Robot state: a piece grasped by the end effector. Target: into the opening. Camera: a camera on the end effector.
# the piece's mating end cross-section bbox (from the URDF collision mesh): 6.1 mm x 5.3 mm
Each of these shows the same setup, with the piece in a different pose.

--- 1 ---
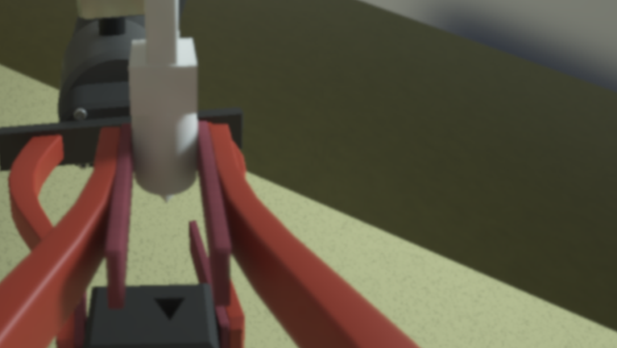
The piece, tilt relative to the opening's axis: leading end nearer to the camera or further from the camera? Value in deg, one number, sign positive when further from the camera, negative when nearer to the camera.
0.0

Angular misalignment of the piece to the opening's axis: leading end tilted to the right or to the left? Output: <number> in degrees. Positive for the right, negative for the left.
0.0

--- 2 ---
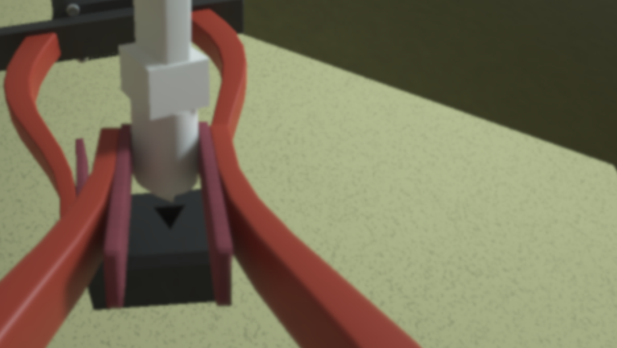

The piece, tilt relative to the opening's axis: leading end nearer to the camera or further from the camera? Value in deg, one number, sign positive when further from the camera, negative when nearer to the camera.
-14.4

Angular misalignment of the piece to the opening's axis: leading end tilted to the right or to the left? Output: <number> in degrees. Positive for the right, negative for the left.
-4.6

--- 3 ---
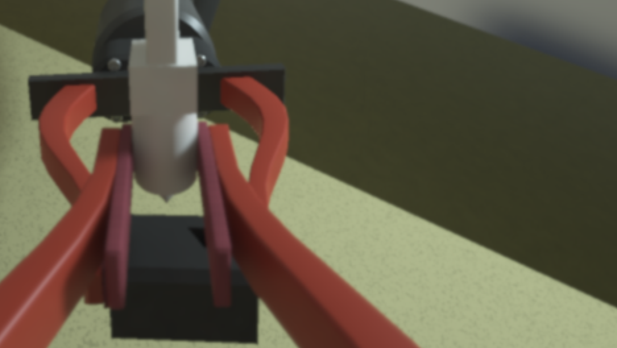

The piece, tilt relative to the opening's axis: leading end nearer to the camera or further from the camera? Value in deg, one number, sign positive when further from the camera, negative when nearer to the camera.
+0.3

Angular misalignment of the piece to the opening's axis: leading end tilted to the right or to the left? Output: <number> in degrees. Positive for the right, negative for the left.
-0.1

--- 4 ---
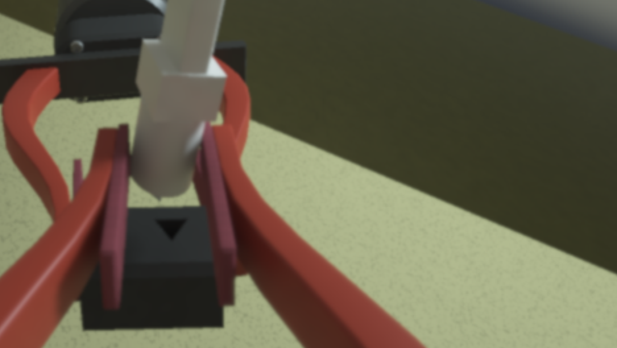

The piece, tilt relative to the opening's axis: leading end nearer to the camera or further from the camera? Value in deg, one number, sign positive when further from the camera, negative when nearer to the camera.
0.0

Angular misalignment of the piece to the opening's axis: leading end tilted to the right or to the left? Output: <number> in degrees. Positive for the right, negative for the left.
-10.9

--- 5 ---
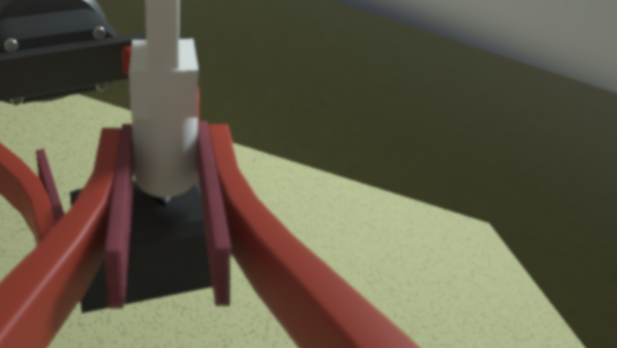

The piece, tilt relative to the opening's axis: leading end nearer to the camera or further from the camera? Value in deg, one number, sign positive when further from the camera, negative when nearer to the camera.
0.0

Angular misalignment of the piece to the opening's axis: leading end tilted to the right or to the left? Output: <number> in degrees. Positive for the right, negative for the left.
+0.2

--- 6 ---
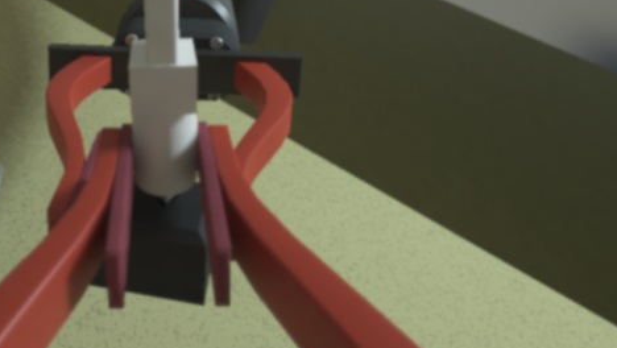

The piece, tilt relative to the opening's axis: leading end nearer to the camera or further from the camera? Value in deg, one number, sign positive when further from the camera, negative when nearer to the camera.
+0.1

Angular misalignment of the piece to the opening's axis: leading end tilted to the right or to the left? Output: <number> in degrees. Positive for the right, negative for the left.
+2.0

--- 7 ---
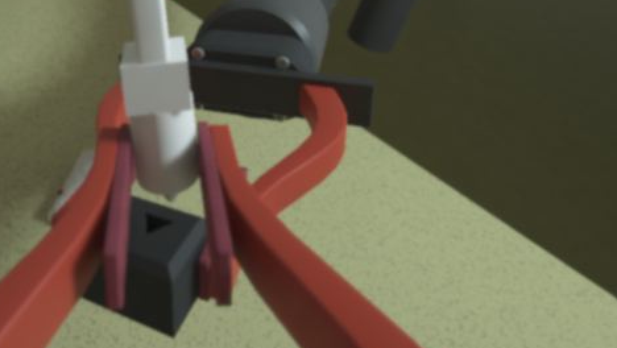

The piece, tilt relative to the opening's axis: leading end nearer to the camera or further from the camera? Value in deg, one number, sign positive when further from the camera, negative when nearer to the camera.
-2.2

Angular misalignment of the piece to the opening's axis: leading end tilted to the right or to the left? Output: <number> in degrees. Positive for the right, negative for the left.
+4.2

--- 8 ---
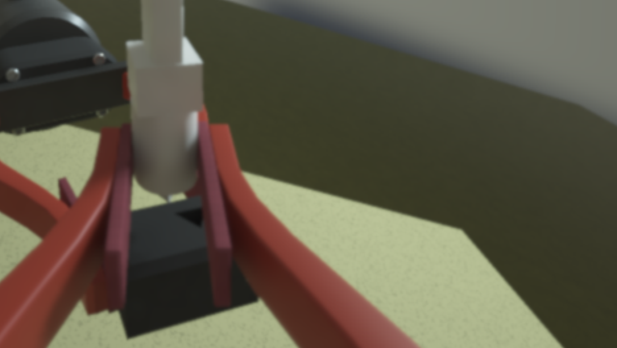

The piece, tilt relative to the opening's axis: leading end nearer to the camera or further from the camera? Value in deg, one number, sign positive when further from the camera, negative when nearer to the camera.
-0.2

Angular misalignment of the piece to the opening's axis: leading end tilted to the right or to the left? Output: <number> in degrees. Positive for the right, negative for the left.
+0.1
